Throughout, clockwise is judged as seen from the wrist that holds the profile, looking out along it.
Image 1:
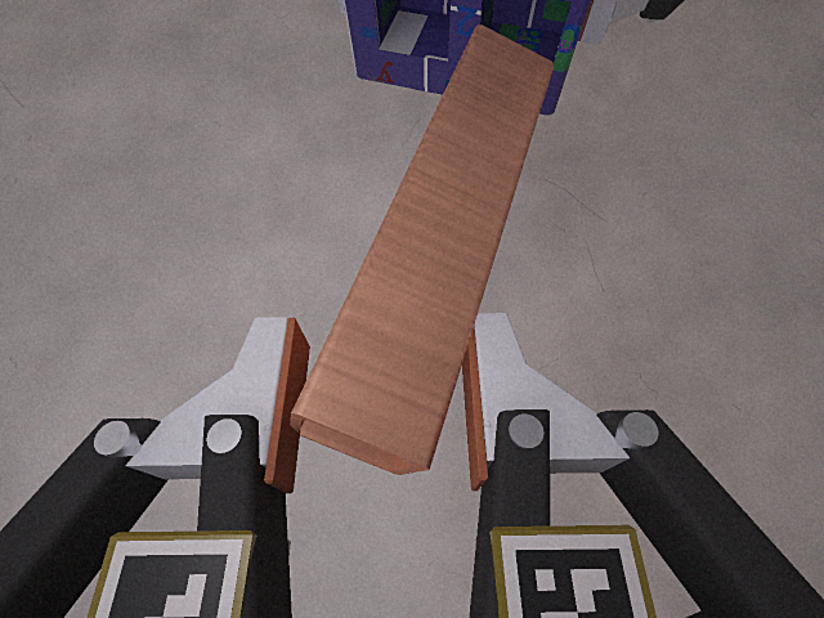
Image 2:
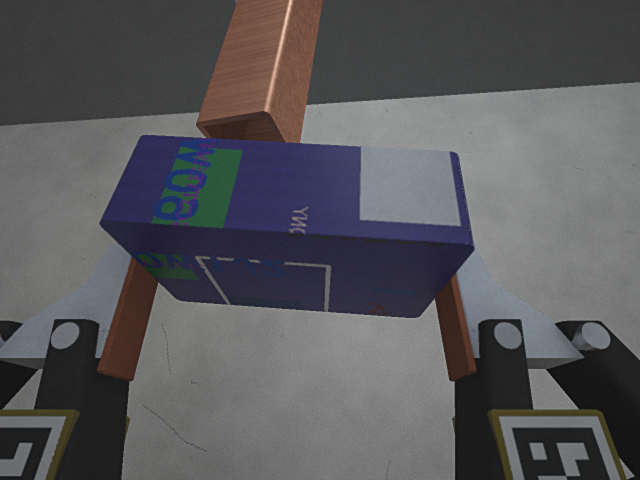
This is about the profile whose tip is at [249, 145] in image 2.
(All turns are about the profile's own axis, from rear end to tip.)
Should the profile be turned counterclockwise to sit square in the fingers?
Yes

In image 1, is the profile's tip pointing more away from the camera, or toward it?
Away

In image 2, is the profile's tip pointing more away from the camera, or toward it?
Toward
